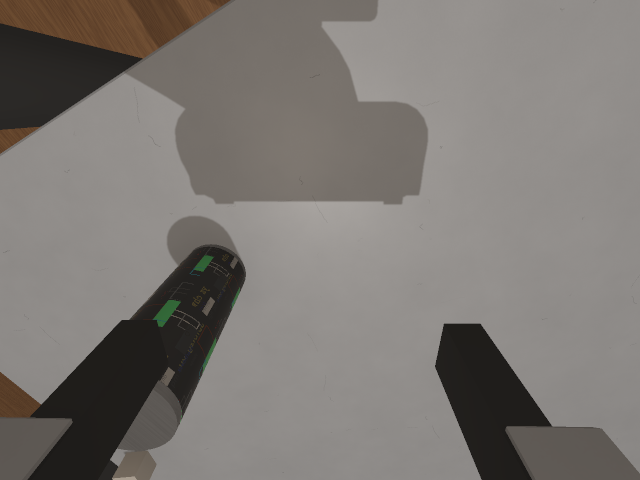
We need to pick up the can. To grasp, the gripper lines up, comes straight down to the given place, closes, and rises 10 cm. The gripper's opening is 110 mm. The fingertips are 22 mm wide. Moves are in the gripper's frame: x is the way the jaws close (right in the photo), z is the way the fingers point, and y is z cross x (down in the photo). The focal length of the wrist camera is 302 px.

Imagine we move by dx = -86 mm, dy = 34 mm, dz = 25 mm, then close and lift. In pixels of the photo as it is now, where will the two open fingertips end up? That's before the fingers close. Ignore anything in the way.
(41, 353) and (246, 356)

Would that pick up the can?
Yes

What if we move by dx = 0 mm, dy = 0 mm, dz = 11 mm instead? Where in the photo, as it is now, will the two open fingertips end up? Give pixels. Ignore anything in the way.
(176, 322) and (429, 325)

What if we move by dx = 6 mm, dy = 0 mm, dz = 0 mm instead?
(180, 339) and (454, 343)

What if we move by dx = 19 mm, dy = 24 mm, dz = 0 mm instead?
(220, 382) and (474, 386)

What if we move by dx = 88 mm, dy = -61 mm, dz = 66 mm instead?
(371, 158) and (587, 158)

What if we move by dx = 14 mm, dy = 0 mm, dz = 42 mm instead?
(229, 283) and (438, 285)

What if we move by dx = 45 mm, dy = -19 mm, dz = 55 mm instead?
(288, 242) and (493, 243)

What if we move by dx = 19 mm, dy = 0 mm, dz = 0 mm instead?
(210, 340) and (484, 343)

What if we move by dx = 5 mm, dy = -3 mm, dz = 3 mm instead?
(178, 328) and (448, 331)
